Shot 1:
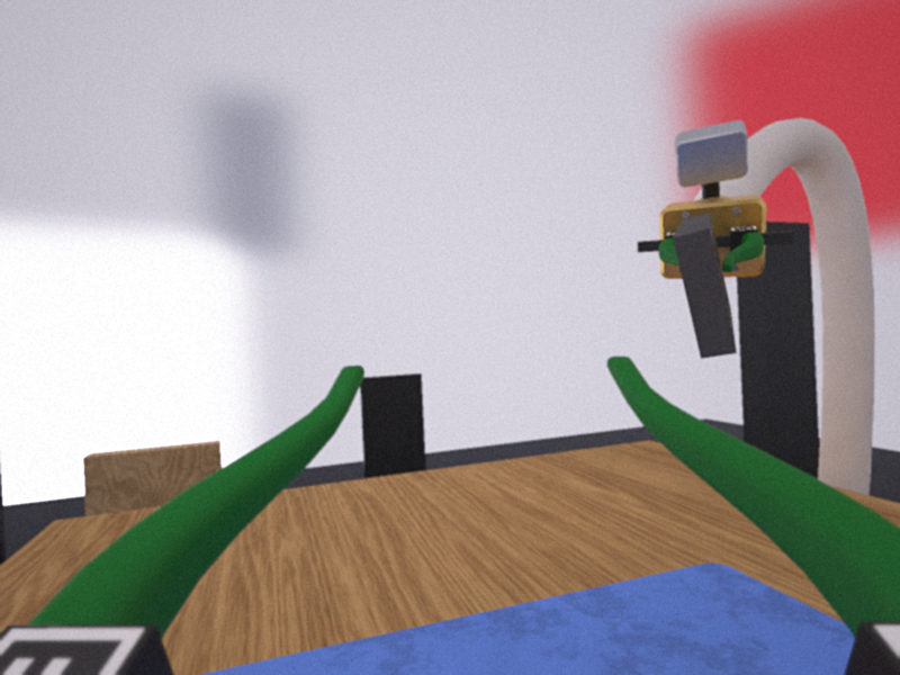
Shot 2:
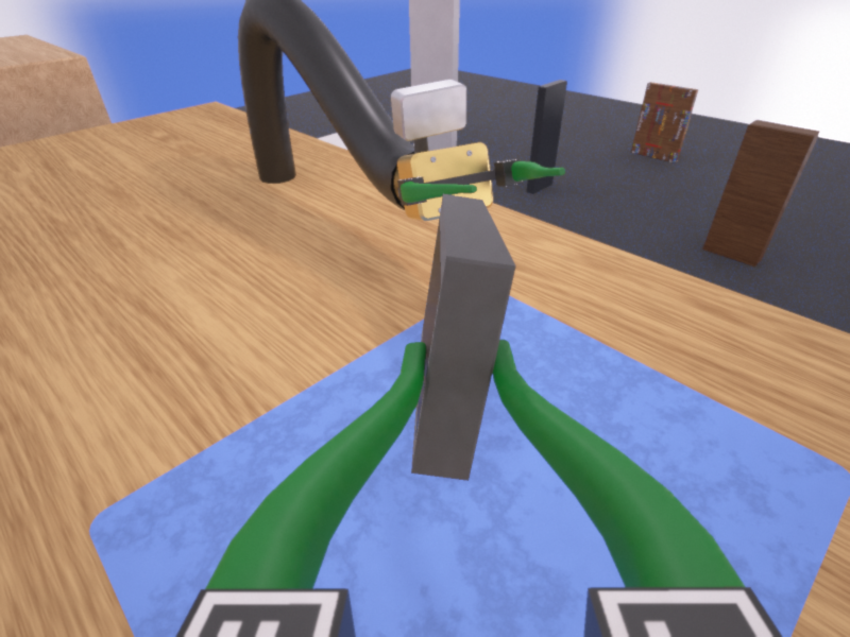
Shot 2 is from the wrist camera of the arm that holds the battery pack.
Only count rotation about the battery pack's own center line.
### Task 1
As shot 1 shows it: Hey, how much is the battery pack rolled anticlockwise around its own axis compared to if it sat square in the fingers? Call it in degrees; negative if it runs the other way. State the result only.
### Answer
11
